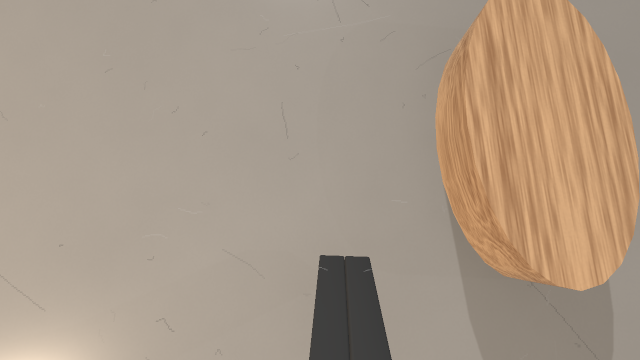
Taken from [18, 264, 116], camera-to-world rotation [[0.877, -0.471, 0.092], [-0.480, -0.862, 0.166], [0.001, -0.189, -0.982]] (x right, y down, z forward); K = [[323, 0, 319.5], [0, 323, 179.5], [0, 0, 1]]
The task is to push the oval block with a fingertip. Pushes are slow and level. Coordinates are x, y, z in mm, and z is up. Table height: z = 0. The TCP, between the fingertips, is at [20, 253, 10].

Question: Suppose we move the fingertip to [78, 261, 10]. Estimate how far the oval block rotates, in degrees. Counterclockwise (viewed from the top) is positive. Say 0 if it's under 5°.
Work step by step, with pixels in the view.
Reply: The push goes from [343, 270] to [480, 164].
In the view, it goes mostly right.
The center of mass is at [523, 135]. Projected to the push's height, it's at [518, 137].
The push's line passes through the center of mass.
Pushing right, through the center of mass, slides it with almost no turn.
Answer: 0
